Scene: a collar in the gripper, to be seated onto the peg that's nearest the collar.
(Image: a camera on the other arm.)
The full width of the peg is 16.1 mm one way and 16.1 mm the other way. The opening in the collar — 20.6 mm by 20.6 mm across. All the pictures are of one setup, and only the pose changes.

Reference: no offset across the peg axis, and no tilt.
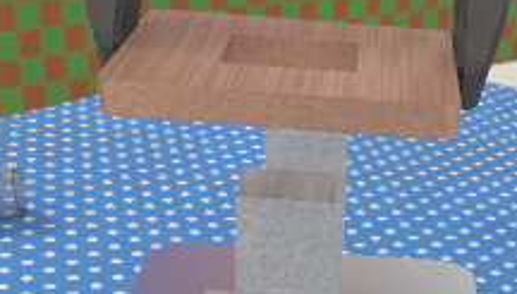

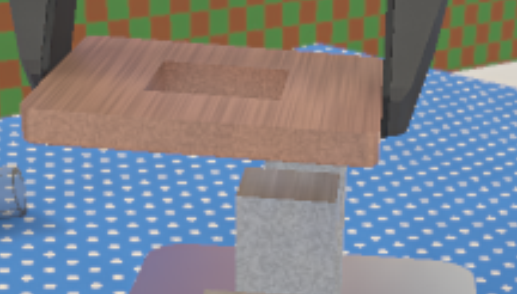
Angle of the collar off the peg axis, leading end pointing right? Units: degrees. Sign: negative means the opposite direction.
0
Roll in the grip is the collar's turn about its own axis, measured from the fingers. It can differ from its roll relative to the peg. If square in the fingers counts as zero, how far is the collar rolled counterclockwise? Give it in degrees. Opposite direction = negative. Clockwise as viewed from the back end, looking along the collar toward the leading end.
0
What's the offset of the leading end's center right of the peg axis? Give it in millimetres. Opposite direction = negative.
-11.2
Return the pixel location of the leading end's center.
(220, 112)

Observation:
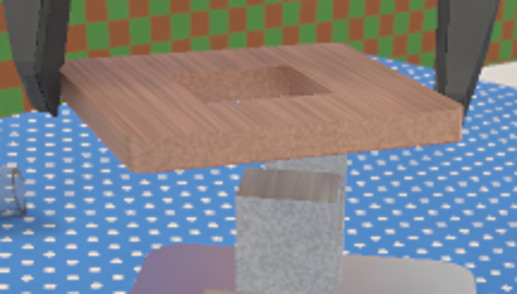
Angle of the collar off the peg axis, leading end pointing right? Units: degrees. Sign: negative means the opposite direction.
3
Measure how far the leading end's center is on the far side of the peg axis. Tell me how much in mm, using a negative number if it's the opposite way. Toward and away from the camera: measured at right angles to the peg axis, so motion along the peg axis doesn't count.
-1.6
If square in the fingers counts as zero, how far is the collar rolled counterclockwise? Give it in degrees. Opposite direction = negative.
24
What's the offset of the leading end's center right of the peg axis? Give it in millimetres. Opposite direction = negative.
-6.3
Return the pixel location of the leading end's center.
(251, 116)

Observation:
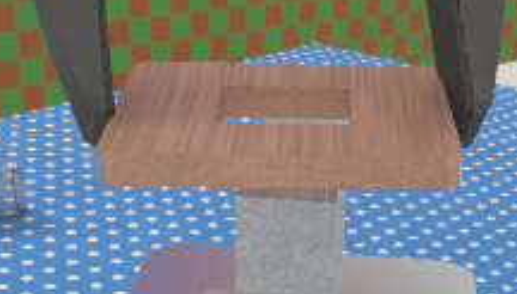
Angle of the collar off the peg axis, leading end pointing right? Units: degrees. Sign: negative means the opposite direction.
3
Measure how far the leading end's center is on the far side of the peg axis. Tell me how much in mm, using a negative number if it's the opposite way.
-5.6
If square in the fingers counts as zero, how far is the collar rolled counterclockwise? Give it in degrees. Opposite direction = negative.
-11
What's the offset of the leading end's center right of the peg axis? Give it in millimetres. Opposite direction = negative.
-0.7
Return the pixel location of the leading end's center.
(286, 136)

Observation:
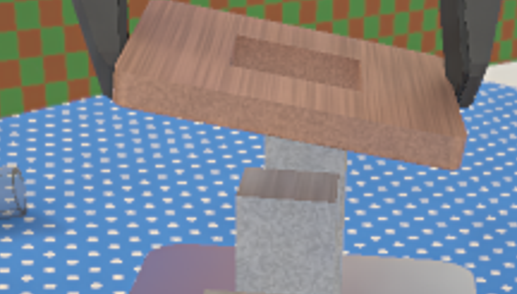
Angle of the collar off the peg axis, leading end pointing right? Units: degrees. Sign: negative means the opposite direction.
-8
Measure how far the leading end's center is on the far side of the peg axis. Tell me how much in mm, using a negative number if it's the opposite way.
2.7
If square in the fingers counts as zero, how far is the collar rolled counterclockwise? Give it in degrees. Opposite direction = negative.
-7
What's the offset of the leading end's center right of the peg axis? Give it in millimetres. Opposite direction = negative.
0.4
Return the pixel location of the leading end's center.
(293, 94)
